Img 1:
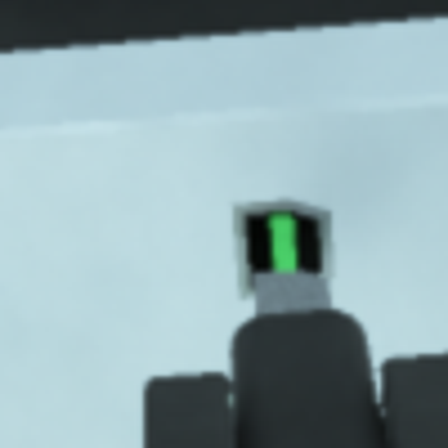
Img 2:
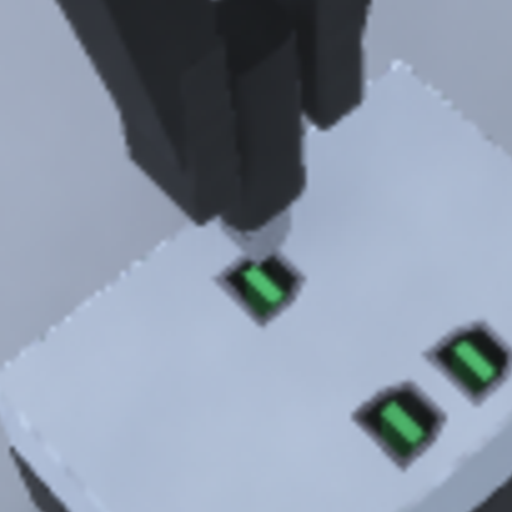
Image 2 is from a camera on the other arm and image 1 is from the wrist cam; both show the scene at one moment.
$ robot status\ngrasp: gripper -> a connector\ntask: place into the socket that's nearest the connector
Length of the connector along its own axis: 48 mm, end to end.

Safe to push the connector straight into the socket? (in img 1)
Yes. It's lined up and straight, so guide it straight in.
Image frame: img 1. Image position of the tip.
[292, 306]
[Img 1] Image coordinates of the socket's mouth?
[284, 248]
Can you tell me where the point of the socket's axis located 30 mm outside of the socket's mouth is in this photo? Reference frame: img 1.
[300, 380]
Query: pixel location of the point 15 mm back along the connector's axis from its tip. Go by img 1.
[301, 376]
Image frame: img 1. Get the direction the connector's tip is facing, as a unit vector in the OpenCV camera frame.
[-0.04, -0.32, 0.95]
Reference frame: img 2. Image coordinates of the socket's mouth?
[263, 282]
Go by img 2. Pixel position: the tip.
[258, 232]
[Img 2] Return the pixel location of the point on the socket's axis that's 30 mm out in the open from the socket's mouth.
[252, 177]
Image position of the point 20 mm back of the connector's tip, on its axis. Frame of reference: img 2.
[250, 157]
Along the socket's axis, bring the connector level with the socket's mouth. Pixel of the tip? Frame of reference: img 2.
[263, 280]
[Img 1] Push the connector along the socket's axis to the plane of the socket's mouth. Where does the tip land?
[285, 246]
